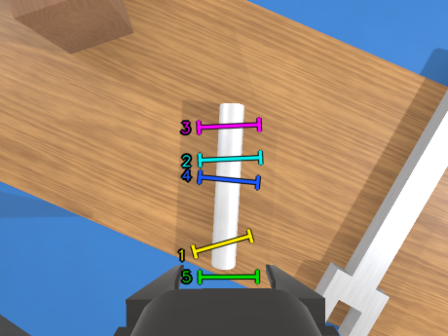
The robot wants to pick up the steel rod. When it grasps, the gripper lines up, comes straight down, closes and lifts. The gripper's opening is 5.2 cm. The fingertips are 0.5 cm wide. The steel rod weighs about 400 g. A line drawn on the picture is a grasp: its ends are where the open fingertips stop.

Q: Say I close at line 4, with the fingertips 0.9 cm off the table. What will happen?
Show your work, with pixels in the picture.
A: Open fingertips: [199, 177] and [257, 182]
Way in: clear.
The fingers overlap it by 1.2 cm from their tips.
Width at the pads: 2.0 cm
Once gripped, the pads press on it head-on.
Weight: about 400 g
Center of mass: [227, 185], 0.5 cm horizontally from the middle of where it's gripped
The pads can hold that.
Answer: It's held firmly, and lifts cleanly.
